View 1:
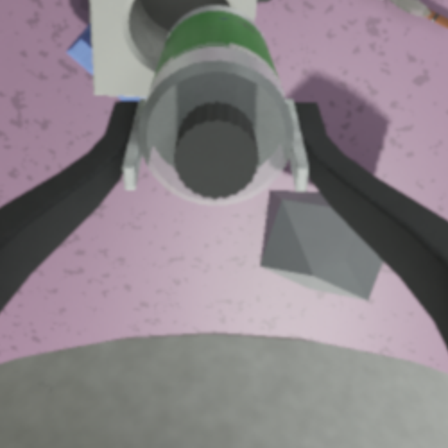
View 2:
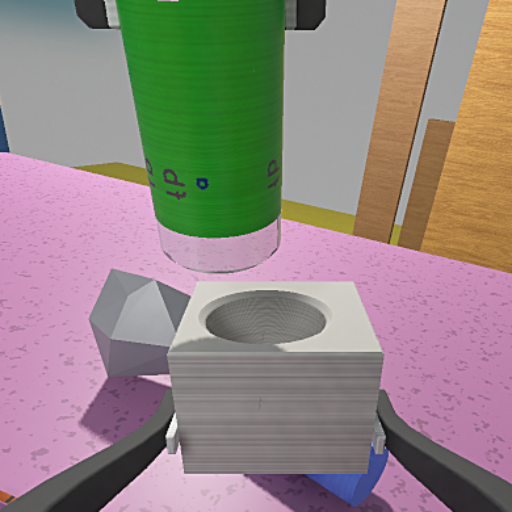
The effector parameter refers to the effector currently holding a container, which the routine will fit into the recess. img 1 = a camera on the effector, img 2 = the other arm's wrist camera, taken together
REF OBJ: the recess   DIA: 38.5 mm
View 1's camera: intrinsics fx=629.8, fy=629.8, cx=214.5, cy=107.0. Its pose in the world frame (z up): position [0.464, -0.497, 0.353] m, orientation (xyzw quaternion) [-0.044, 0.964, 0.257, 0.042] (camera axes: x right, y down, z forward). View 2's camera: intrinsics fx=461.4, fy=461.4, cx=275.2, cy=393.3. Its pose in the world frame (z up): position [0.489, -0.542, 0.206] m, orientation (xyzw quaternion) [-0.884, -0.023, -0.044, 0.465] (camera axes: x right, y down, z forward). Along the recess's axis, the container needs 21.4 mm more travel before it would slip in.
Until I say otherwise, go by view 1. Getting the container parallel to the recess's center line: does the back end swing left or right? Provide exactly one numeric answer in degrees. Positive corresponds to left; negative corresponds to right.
-1
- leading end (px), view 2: (221, 245)
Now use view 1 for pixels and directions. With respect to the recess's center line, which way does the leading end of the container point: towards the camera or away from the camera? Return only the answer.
away
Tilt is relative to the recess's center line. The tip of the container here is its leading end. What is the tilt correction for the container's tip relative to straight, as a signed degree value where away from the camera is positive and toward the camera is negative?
-13°
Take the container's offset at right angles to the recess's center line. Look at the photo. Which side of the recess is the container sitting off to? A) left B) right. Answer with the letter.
B
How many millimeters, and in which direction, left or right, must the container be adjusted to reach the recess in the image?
13 mm, left
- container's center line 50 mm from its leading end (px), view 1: (216, 102)
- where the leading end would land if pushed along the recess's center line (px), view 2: (225, 314)
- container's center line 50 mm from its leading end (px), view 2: (204, 29)
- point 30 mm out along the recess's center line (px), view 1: (176, 66)
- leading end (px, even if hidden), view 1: (215, 56)
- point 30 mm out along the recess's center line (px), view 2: (264, 214)
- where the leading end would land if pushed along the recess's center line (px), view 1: (216, 29)
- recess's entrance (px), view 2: (265, 313)
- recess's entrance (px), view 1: (181, 27)
